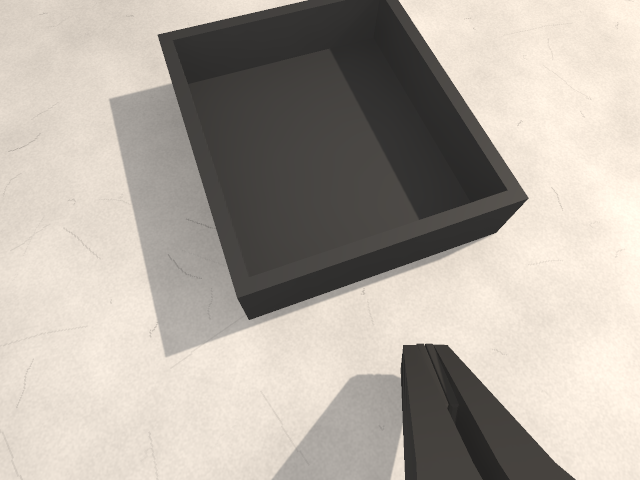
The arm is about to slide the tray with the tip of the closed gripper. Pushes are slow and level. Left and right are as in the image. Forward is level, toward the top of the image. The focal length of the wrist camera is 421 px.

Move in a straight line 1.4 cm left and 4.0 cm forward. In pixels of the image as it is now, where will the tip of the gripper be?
(360, 211)

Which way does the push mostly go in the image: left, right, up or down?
up

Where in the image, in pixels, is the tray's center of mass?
(324, 140)

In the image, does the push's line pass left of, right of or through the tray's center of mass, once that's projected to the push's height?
Through it

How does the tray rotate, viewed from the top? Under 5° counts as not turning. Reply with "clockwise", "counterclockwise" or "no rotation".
no rotation

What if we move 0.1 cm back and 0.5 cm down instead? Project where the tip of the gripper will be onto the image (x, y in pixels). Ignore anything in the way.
(418, 363)

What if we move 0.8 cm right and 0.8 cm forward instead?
(448, 321)

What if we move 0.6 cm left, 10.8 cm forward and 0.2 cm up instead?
(375, 36)
